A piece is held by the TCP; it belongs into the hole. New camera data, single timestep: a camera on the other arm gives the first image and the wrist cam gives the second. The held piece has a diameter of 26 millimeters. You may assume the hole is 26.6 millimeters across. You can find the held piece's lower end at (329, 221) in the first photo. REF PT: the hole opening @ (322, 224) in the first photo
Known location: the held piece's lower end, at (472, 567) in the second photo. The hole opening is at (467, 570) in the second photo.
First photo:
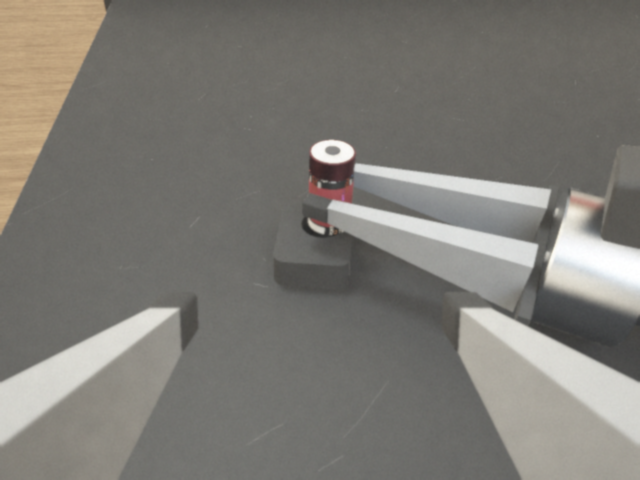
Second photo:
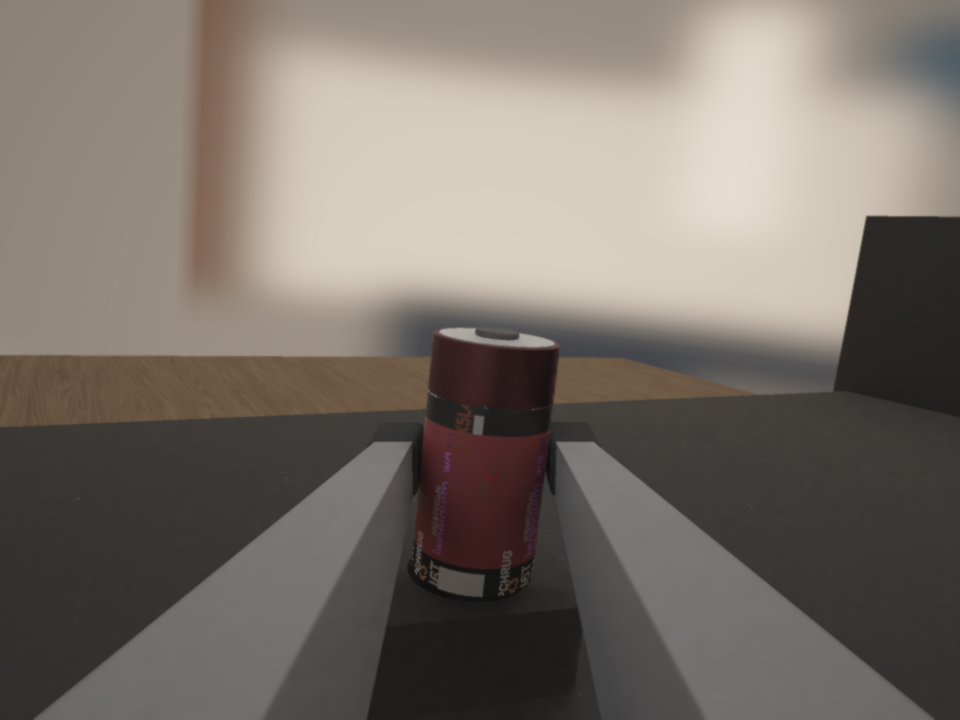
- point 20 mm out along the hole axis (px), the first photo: (323, 198)
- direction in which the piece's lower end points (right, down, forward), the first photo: [-0.03, 0.76, 0.65]
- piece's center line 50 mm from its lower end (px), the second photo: (497, 336)
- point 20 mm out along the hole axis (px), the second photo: (476, 484)
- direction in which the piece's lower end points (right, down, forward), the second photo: [-0.10, 0.98, 0.15]
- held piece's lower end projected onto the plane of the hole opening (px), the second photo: (470, 580)
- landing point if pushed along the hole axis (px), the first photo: (329, 225)
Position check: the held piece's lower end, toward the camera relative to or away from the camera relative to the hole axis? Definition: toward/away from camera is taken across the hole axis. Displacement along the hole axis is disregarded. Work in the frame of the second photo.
toward
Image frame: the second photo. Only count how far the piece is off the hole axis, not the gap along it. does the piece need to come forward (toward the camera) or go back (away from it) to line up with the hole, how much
back, 4.2 mm
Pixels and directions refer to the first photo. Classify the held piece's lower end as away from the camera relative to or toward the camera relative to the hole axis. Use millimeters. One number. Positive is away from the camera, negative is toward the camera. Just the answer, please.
-0.8
